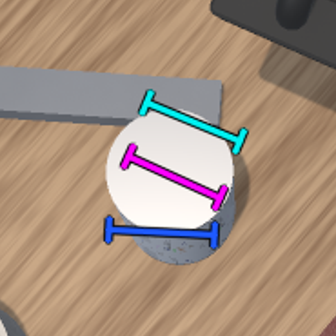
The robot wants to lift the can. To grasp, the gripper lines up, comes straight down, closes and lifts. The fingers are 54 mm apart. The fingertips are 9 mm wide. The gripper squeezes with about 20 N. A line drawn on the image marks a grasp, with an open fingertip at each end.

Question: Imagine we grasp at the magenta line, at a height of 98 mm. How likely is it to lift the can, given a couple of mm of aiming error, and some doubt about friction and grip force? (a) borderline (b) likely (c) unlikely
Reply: c
